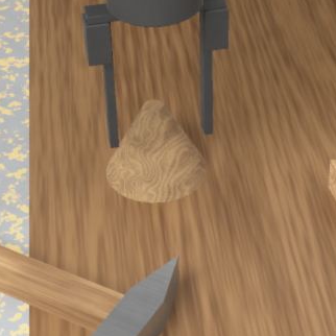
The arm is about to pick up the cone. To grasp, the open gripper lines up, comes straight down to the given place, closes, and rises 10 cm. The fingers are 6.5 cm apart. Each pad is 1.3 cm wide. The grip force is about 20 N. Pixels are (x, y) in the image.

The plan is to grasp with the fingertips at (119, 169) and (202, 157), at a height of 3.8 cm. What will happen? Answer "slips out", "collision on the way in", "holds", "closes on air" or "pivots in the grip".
closes on air
